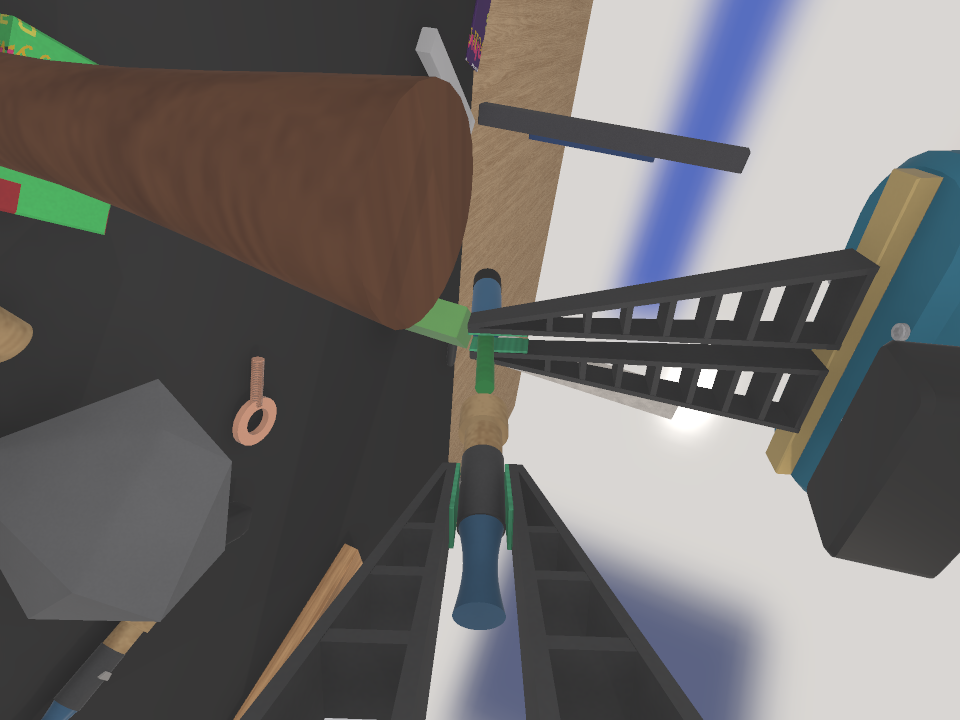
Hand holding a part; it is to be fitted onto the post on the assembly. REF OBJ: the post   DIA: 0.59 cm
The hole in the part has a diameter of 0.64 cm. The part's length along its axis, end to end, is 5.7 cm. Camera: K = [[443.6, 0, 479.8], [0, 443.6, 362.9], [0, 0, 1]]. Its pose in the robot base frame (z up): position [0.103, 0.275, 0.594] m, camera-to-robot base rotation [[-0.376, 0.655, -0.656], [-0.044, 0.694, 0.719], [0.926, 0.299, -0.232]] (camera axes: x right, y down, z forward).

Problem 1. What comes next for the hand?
It's lined up and straight, so slide it straight on.

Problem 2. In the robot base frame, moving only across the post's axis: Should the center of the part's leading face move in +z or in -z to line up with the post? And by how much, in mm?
0 mm

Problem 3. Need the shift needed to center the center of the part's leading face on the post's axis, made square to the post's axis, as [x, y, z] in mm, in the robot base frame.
[0.0, -0.1, 0.0]

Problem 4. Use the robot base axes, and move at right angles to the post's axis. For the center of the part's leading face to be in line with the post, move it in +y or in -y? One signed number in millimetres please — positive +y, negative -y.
0

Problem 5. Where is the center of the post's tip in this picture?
[484, 387]

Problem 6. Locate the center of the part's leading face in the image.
[484, 411]

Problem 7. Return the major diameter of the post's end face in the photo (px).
19 px

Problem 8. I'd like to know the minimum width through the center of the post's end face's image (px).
15 px

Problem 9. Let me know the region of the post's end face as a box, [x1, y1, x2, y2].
[475, 380, 494, 395]

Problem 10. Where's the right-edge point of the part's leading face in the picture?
[507, 412]

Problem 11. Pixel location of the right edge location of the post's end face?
[494, 388]

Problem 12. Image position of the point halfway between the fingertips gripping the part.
[482, 480]

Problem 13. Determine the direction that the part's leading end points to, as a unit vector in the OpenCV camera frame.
[0.02, -0.55, 0.83]

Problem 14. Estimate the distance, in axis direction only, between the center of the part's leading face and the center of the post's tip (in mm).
11 mm

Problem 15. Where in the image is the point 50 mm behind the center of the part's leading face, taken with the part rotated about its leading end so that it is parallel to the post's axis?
[479, 578]

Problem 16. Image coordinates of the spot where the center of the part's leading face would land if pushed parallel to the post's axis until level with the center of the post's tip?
[484, 388]
